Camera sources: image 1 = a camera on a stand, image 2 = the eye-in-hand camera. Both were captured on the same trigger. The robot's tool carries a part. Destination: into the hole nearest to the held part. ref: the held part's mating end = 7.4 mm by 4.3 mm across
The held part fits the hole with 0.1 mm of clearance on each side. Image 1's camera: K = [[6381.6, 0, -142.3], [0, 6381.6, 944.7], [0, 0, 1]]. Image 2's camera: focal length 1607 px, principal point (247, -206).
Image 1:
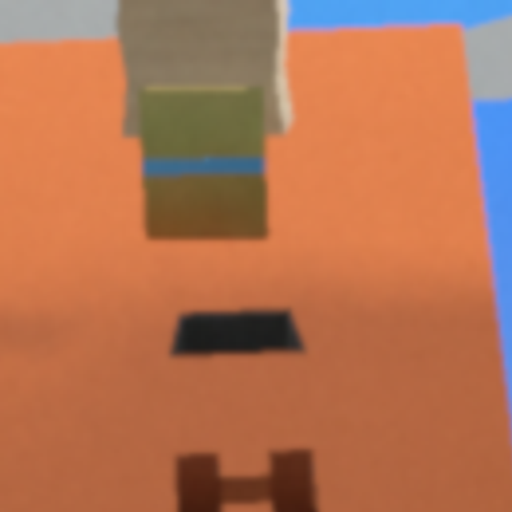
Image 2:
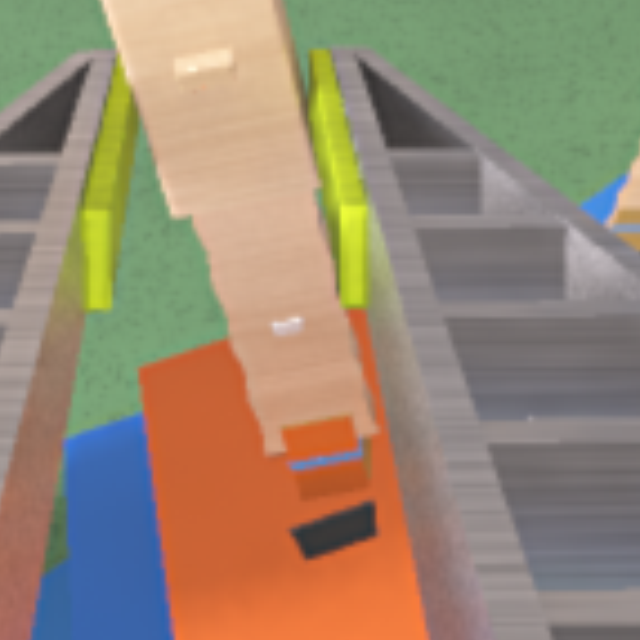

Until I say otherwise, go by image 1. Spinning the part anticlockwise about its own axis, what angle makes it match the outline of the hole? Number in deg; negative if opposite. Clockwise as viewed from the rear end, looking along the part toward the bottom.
+9
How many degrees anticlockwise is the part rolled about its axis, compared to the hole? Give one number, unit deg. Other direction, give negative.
-9
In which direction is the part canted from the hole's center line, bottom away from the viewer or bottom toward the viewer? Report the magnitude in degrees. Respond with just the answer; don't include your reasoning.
15 degrees toward
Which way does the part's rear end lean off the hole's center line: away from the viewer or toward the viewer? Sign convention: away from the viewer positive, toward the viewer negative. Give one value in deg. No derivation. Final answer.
+15
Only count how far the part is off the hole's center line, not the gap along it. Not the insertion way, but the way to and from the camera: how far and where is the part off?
1 mm too far from the camera
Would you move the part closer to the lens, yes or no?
Yes
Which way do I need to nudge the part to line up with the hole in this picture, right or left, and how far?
Right, 1 mm
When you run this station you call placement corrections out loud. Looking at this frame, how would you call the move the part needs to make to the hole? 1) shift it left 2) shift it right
2
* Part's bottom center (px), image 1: (212, 230)
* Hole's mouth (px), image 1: (236, 332)
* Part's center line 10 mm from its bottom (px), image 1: (204, 66)
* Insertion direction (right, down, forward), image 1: [0.06, 0.80, 0.60]
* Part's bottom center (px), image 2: (333, 474)
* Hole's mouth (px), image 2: (336, 531)
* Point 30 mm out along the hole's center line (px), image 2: (244, 235)
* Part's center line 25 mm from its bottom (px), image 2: (274, 268)
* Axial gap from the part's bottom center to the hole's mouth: 6 mm
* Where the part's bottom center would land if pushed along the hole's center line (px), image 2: (352, 535)
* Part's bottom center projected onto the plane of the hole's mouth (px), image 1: (214, 321)
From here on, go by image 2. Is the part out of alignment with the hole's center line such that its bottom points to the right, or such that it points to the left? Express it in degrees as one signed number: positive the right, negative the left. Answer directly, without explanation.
-1
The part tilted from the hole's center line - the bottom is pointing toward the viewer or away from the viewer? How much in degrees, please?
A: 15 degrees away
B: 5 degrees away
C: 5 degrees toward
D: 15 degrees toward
A
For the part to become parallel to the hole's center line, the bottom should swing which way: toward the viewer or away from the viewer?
Toward
